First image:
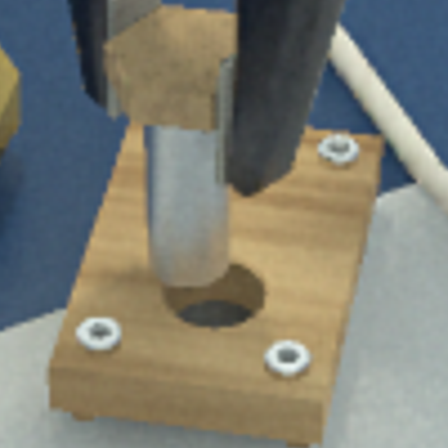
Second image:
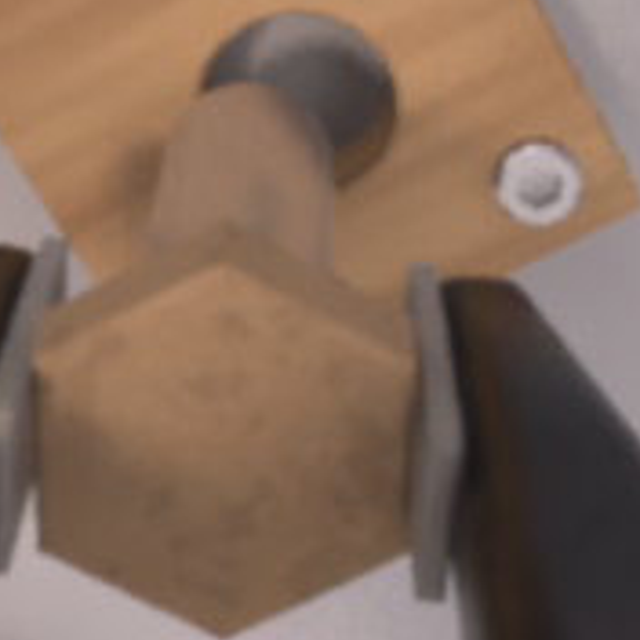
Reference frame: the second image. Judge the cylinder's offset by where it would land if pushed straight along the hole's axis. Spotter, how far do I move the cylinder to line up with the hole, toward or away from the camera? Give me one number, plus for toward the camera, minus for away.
+1.8 mm

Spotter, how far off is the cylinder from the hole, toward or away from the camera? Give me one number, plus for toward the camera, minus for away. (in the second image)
-1.8 mm

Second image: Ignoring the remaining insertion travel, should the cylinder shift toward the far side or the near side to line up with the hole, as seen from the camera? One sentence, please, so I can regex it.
It should shift toward the near side.

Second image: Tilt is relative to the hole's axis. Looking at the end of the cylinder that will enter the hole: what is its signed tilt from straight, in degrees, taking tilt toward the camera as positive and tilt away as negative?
2°

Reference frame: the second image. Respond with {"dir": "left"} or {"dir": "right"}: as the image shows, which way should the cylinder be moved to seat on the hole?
{"dir": "right"}
